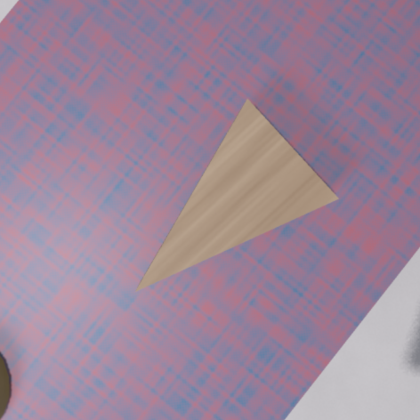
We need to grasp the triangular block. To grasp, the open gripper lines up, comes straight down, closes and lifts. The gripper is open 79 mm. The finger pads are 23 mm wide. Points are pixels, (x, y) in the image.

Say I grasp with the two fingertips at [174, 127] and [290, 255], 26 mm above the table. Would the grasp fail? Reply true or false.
true
